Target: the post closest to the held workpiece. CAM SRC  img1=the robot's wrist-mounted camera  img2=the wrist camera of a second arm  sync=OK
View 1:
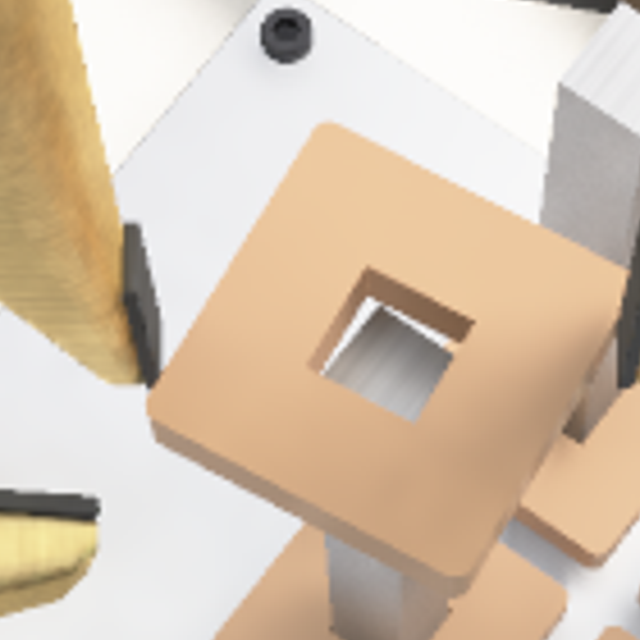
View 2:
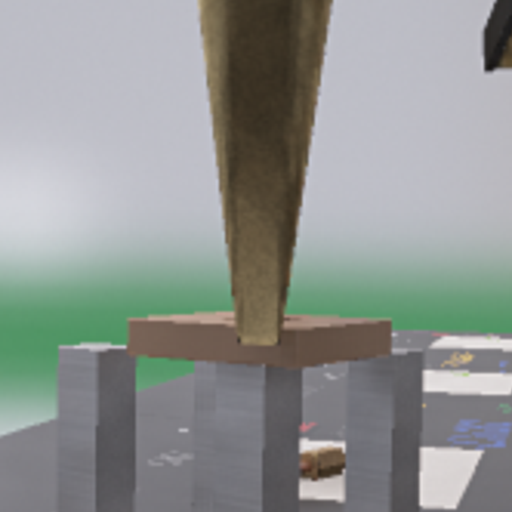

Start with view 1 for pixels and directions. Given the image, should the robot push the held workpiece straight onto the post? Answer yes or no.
No. Roll the held workpiece 7° clockwise, as seen from its back end. Then slide it straight on.

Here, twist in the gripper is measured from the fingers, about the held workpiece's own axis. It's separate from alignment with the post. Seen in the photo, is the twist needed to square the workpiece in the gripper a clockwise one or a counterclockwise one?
It's a counterclockwise twist.

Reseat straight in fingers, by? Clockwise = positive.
-29°

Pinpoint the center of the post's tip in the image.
(390, 376)

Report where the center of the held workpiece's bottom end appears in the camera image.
(390, 373)

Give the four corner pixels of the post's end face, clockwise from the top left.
(379, 303), (468, 365), (401, 449), (312, 387)

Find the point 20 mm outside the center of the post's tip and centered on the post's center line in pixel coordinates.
(390, 239)

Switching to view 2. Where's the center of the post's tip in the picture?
(259, 362)

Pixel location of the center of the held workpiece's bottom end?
(261, 355)

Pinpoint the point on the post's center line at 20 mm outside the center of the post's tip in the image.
(263, 208)

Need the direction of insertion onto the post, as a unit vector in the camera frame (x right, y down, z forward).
[-0.02, 0.99, 0.12]

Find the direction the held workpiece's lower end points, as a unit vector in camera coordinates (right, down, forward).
[-0.02, 0.99, 0.12]

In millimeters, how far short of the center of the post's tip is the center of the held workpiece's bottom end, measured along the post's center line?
1 mm

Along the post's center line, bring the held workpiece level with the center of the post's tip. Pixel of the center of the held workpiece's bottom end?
(261, 362)

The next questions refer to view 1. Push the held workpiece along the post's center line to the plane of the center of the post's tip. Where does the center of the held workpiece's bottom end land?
(390, 378)
